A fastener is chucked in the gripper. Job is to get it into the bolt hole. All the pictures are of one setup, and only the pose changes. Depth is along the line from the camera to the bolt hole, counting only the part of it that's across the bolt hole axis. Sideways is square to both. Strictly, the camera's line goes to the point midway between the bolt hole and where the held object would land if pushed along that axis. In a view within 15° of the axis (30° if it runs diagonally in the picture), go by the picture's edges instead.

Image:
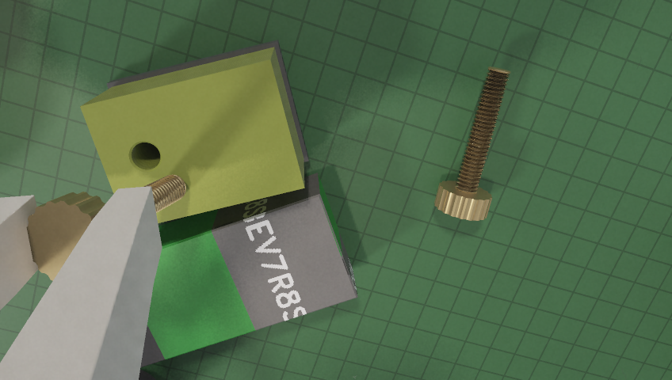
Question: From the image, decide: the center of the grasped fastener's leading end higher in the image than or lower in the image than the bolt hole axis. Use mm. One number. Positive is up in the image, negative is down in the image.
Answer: -8.8
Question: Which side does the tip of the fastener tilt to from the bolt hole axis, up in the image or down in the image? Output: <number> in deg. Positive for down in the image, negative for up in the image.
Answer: 5
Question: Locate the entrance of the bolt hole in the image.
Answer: [145, 156]
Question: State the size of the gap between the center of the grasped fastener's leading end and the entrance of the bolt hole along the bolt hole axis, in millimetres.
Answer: 2.1 mm

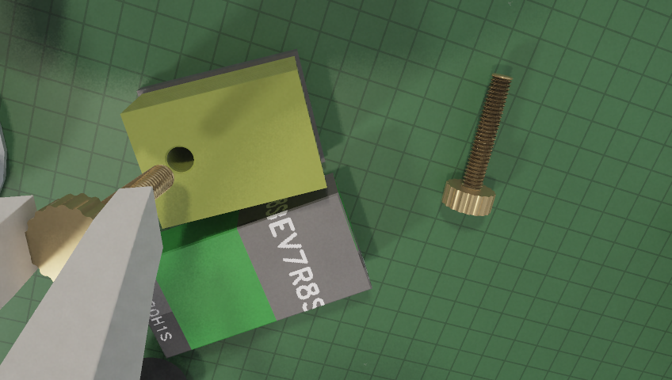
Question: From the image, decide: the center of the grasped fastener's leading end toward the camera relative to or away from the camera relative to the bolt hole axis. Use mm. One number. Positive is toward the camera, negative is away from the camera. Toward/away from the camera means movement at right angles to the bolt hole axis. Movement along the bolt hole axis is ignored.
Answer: -2.6
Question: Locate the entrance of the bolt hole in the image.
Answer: [180, 160]
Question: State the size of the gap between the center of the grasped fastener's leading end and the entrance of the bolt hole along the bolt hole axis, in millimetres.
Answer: 13.1 mm

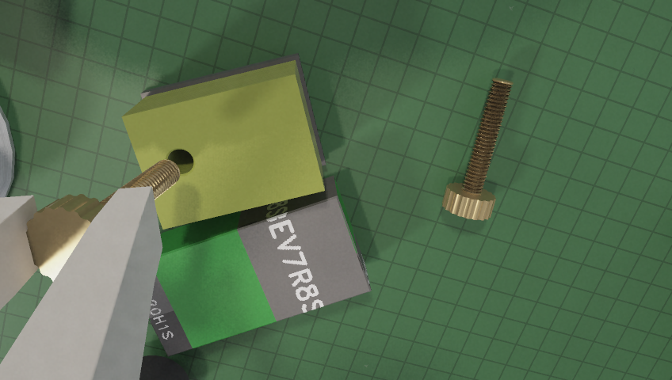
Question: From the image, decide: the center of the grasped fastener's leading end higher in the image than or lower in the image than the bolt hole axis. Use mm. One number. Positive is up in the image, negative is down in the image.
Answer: 2.3
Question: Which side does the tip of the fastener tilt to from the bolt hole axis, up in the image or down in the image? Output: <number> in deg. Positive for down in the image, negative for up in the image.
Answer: -1
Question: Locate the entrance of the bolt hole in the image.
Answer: [180, 162]
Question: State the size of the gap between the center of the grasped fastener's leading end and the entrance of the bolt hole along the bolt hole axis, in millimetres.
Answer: 16.6 mm

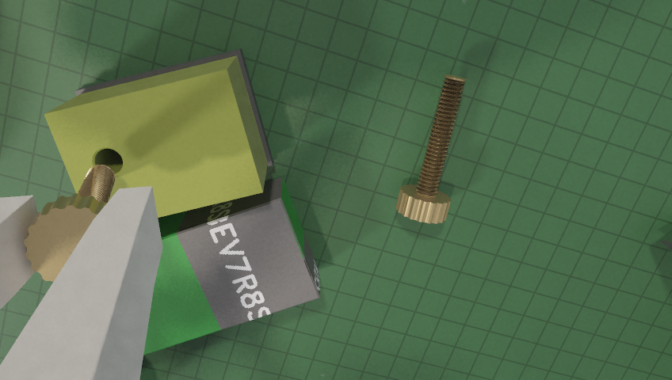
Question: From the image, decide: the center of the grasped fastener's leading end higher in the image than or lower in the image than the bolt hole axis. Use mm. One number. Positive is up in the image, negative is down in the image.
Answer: -2.1
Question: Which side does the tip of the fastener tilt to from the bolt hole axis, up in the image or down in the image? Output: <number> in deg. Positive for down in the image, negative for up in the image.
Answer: 1
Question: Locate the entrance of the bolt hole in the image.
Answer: [108, 162]
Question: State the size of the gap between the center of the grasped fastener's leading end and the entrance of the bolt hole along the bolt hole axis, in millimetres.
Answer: 7.6 mm

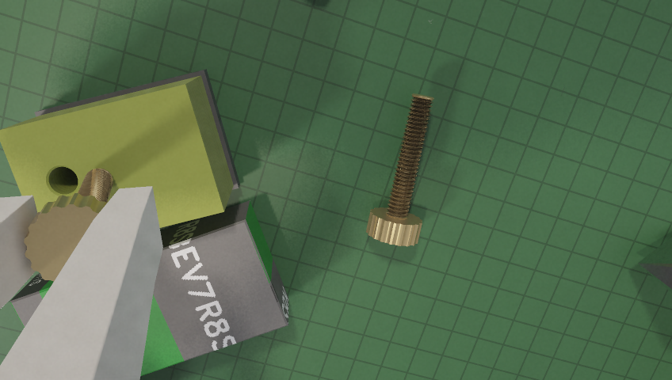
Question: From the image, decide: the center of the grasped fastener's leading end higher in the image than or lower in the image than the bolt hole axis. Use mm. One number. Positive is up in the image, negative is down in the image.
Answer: 0.1
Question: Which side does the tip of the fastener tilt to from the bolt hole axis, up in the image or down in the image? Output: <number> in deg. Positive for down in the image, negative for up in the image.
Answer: -2
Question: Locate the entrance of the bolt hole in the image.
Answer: [62, 181]
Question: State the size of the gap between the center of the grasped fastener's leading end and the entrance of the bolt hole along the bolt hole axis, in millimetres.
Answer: 0.8 mm

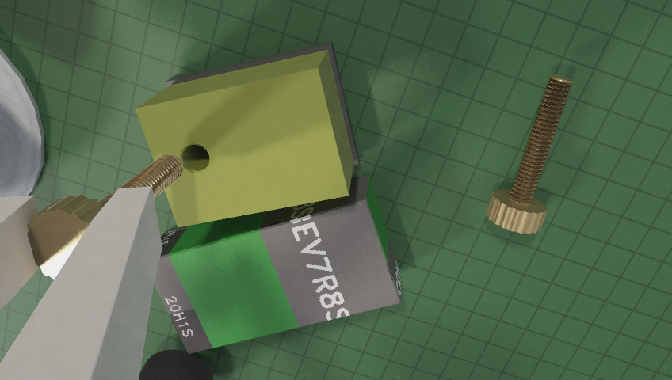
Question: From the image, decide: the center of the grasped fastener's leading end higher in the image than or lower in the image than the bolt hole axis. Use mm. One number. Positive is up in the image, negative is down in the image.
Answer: -0.3
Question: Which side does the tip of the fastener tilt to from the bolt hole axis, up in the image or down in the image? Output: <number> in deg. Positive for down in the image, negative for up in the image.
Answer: -1
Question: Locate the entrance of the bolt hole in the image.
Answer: [195, 158]
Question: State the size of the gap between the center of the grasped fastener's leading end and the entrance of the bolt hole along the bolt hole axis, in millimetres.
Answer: 6.4 mm

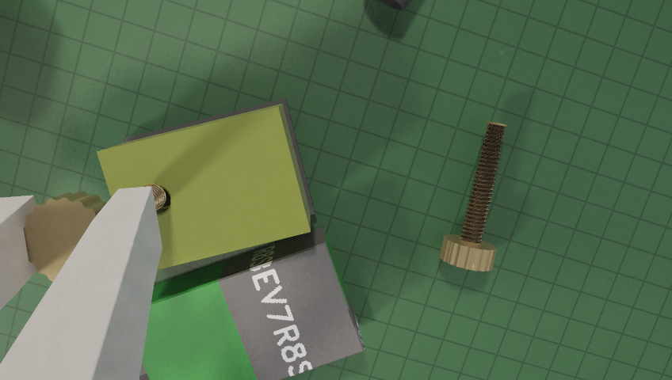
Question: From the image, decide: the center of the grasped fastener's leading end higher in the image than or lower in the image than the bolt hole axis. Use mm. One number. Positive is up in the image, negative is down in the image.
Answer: 1.8
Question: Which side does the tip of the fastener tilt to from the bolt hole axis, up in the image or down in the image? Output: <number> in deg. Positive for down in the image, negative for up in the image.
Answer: 0
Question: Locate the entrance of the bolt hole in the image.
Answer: [156, 200]
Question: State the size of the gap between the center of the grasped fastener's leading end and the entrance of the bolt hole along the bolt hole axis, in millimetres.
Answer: 2.8 mm

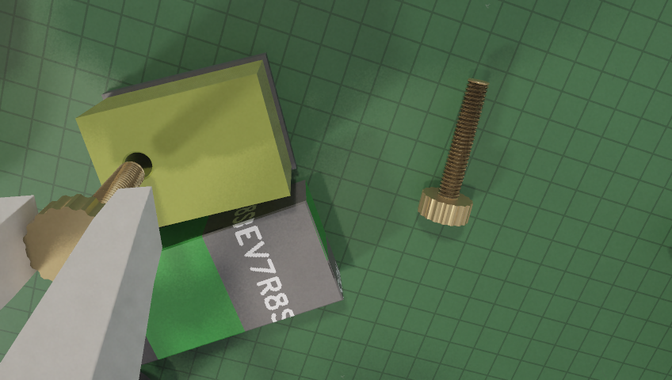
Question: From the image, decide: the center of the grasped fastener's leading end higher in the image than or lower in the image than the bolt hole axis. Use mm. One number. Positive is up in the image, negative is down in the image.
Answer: 0.0
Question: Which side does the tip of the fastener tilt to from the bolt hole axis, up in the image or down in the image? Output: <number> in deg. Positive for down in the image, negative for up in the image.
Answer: 0
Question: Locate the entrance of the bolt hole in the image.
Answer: [137, 165]
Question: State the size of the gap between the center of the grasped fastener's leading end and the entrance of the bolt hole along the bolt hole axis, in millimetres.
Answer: 7.6 mm
